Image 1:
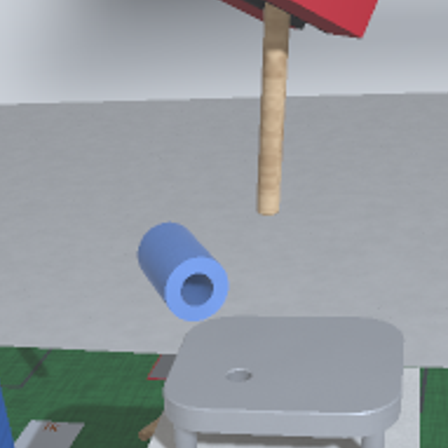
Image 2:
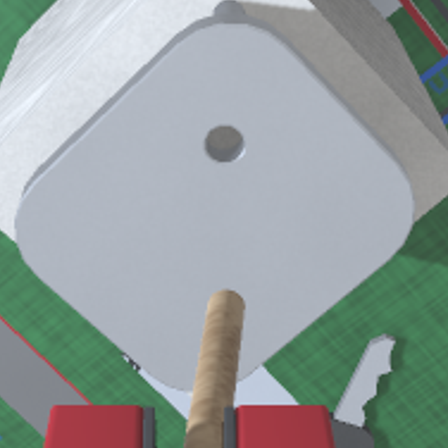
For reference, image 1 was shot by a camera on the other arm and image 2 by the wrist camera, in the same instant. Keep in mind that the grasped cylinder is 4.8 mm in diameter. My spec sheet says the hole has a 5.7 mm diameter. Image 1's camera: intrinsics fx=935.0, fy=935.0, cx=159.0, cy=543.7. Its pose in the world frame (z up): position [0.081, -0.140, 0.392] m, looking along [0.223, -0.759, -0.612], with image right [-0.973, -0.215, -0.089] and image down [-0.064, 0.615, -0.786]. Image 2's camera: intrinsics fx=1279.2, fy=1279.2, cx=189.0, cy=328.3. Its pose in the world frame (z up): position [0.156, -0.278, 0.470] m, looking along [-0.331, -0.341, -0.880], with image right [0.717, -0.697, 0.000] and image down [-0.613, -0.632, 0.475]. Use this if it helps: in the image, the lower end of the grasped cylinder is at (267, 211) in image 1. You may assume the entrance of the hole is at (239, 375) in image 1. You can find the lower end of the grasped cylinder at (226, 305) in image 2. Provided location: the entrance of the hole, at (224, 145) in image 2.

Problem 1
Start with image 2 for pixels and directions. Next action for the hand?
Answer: Tilt the grasped cylinder's rear end 5.3 degrees to the right, pivoting on its leading end. Move the grasped cylinder 1.1 mm to the right and 8.6 mm nearer to the camera. Then push it straight in.
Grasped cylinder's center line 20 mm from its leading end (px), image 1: (272, 110)
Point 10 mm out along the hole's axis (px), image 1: (237, 334)
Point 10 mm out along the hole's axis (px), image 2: (226, 169)
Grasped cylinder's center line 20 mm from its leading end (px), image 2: (214, 386)
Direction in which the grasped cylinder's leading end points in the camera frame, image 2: [0.09, -0.48, 0.87]
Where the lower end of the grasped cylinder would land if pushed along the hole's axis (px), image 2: (220, 199)
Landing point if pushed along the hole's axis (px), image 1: (270, 363)

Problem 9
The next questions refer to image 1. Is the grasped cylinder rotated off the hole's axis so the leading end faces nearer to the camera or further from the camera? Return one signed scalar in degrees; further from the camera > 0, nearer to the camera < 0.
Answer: 3.9

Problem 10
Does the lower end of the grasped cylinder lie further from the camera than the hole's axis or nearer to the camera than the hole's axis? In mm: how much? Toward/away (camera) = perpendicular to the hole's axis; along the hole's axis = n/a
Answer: 4.8 mm further

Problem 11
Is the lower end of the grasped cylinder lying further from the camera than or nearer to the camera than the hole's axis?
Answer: Further
